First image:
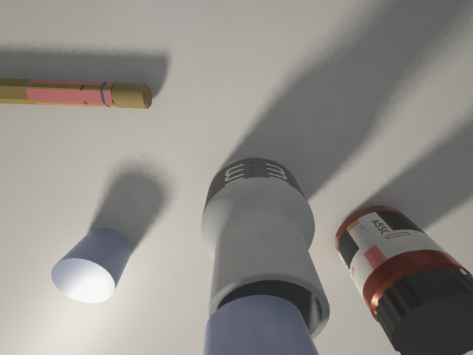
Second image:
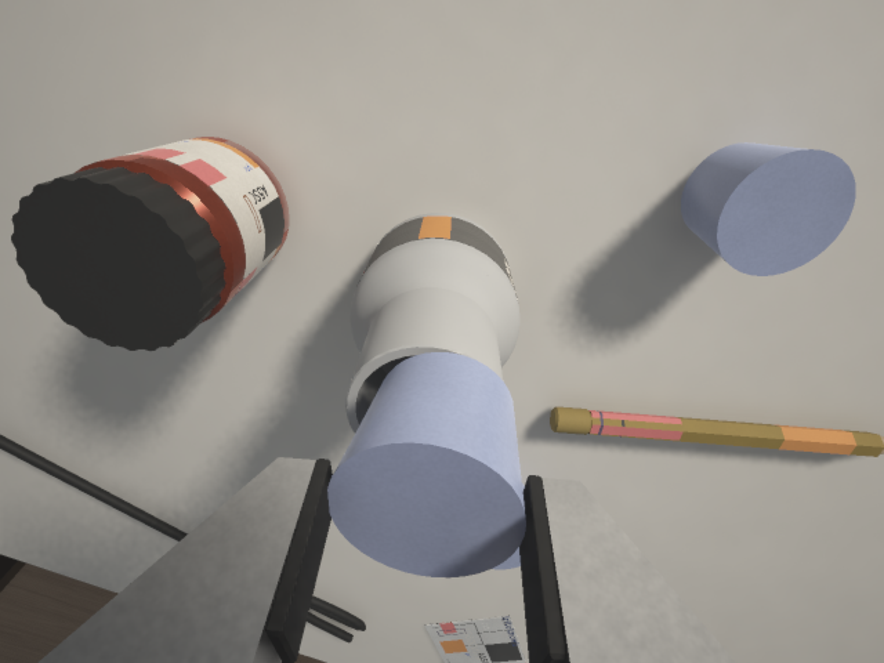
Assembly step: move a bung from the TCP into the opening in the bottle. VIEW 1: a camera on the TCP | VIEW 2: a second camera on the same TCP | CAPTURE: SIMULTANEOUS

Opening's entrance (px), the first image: (268, 318)
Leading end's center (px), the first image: (254, 329)
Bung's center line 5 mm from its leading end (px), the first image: (257, 347)
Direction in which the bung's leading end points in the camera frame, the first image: [-0.09, -0.43, 0.90]
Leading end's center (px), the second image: (445, 409)
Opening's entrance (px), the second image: (425, 414)
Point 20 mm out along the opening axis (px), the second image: (419, 483)
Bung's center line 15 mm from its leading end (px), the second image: (435, 459)
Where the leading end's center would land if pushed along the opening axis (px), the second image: (445, 404)
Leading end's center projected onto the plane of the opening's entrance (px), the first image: (253, 324)

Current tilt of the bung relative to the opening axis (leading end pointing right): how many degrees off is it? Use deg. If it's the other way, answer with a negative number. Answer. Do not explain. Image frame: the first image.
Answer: -6

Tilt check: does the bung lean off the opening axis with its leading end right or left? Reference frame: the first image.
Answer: Left

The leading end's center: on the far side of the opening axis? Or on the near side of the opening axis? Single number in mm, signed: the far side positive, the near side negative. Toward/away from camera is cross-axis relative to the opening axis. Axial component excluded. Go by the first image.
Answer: 3

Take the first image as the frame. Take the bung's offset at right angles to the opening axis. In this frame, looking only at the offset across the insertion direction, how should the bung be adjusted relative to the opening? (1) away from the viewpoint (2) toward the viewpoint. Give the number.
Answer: 2

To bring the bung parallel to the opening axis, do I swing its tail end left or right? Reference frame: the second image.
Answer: Right

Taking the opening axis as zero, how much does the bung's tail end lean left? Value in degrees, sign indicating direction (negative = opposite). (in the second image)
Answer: 6
